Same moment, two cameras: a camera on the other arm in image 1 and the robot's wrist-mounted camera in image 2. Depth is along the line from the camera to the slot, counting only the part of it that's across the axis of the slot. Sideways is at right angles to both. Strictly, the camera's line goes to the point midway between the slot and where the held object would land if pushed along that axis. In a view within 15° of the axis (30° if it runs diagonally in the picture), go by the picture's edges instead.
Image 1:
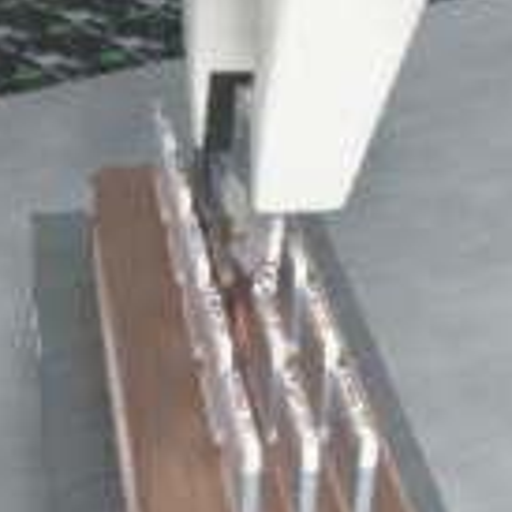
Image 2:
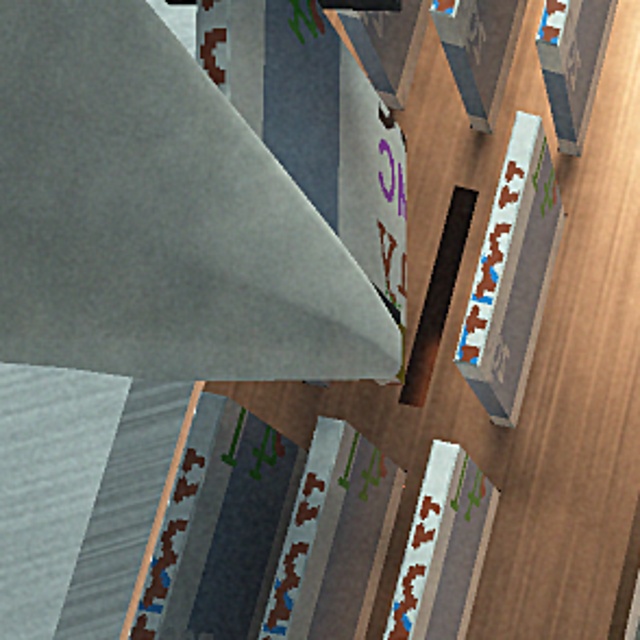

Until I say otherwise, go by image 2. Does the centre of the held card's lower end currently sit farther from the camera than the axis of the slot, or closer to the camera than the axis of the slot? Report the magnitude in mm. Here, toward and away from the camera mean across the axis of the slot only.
closer, 0.7 mm
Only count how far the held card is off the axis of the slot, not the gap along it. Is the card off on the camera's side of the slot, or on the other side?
the camera's side
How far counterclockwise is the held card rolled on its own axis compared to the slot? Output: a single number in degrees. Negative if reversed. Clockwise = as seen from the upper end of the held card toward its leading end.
+13
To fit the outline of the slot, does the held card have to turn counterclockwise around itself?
no
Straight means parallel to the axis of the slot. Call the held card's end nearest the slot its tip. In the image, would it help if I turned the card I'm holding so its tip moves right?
No
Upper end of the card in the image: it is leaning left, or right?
left
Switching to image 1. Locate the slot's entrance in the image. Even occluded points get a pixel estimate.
(240, 326)
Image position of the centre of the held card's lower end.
(245, 267)
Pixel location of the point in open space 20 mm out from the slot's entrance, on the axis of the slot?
(244, 233)
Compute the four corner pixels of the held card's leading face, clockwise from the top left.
(219, 242), (229, 241), (273, 293), (263, 294)
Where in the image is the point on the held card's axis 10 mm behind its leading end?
(252, 219)
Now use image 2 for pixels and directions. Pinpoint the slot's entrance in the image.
(439, 295)
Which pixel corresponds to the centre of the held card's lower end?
(394, 260)
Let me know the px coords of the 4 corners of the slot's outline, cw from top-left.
(454, 185), (479, 191), (423, 408), (397, 403)
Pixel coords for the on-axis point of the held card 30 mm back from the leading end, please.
(228, 66)
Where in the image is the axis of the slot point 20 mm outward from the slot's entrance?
(386, 204)
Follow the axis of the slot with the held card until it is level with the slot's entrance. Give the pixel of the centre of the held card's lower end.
(425, 309)
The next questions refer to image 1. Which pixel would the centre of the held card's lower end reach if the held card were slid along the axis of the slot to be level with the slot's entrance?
(243, 321)
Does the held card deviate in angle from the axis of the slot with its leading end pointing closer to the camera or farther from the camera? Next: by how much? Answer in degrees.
closer, 2 degrees
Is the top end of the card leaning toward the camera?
No
